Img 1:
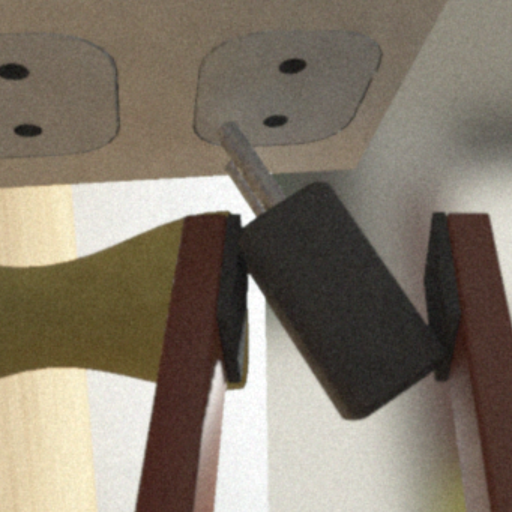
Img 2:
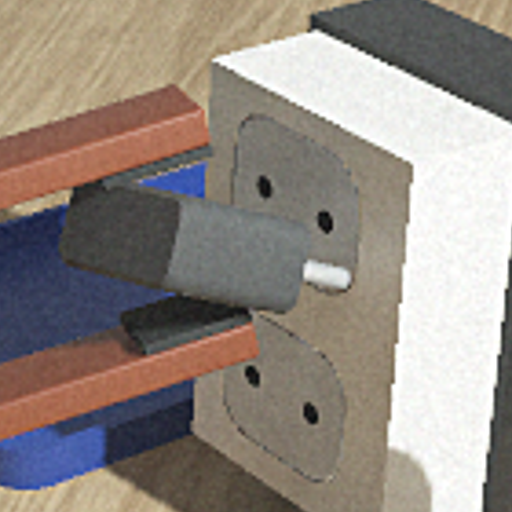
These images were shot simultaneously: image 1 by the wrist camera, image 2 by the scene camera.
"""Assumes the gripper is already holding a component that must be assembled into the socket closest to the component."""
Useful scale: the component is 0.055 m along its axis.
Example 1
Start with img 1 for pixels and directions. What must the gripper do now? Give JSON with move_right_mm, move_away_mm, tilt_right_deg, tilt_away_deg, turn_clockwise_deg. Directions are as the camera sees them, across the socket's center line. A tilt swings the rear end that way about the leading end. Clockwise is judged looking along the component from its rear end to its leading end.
{"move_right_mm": 11.4, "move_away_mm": -8.2, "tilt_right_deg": -25, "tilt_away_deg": -7, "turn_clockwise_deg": 12}
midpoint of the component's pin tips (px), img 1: [228, 146]
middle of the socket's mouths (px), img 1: [283, 95]
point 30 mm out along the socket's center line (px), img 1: [308, 249]
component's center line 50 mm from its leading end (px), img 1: [379, 371]
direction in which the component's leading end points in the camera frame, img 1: [-0.55, -0.81, 0.21]
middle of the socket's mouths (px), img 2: [294, 204]
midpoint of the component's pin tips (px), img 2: [307, 270]
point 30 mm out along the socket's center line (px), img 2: [178, 240]
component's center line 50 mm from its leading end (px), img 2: [136, 233]
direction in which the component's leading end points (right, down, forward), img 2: [0.73, 0.16, 0.67]
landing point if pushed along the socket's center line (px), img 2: [324, 265]
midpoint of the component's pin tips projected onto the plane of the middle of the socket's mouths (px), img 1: [226, 125]
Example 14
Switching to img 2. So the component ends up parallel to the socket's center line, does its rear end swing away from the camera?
yes
